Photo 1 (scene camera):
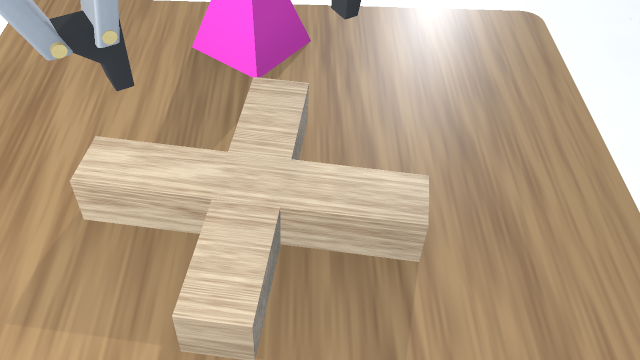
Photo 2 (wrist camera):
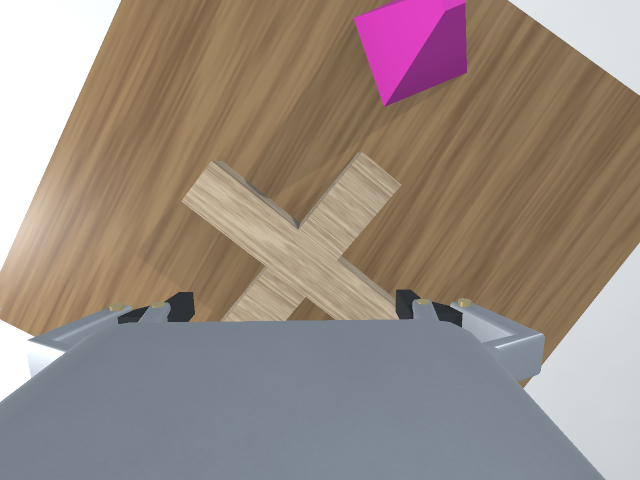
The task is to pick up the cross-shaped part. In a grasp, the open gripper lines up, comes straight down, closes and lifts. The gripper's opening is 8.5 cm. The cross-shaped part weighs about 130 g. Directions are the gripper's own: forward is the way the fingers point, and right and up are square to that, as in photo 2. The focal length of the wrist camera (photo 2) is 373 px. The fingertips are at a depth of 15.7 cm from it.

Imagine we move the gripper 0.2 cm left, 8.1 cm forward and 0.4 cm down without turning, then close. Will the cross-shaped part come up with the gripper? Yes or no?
Yes

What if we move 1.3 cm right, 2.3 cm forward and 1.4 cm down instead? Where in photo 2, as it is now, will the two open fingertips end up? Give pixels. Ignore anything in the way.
(238, 313) and (411, 310)

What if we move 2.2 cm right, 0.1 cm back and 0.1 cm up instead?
(245, 301) and (448, 299)

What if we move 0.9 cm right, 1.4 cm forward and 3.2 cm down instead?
(227, 355) and (406, 353)

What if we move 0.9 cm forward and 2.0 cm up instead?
(196, 251) and (393, 249)
